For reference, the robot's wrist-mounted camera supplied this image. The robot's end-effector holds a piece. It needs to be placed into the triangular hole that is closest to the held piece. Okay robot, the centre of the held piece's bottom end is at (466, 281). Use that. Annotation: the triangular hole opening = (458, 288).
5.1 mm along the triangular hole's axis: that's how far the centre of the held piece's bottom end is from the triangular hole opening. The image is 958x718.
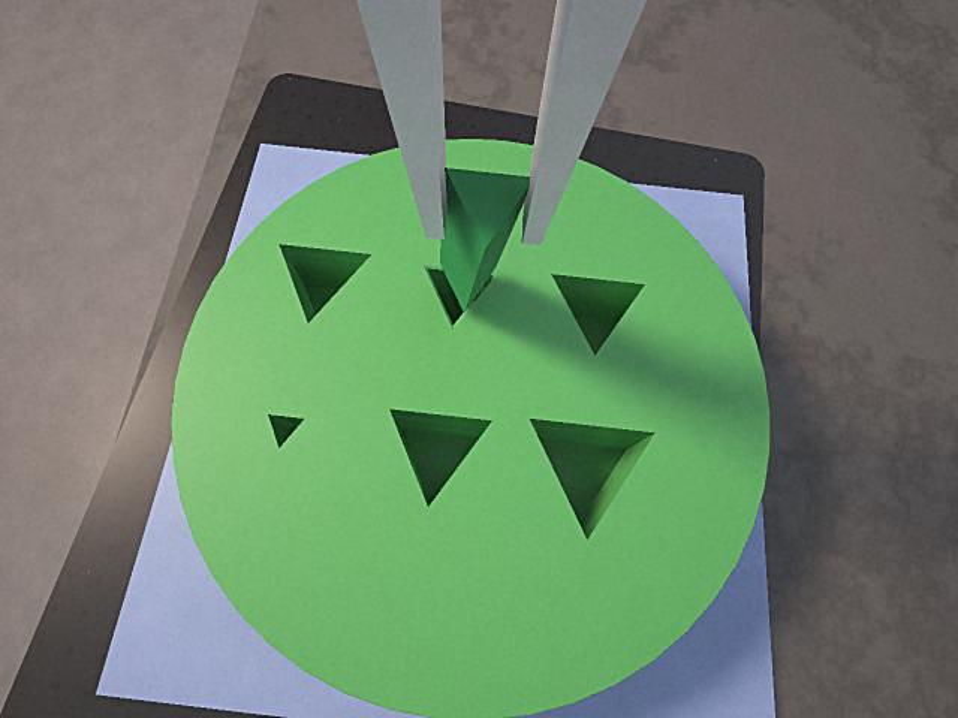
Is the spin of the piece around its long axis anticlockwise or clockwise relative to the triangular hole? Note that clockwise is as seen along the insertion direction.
Anticlockwise
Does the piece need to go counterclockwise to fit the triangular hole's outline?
No
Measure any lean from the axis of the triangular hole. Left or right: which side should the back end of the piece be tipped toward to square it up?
Left
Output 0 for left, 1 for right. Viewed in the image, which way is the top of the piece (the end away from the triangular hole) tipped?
1
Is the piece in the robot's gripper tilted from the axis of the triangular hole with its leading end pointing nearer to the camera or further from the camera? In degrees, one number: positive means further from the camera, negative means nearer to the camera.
+13
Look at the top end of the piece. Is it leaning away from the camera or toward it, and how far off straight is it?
Toward the camera, 13 degrees
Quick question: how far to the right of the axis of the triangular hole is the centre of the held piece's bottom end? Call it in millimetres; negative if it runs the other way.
+3.9
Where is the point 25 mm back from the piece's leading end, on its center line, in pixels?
(470, 265)
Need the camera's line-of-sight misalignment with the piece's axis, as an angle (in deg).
15
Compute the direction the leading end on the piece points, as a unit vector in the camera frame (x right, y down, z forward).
[-0.09, 0.10, 0.99]
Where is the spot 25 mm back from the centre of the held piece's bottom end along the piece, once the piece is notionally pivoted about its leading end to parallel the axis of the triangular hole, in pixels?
(466, 251)
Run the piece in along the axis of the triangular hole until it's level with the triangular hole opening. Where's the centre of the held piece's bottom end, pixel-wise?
(466, 286)
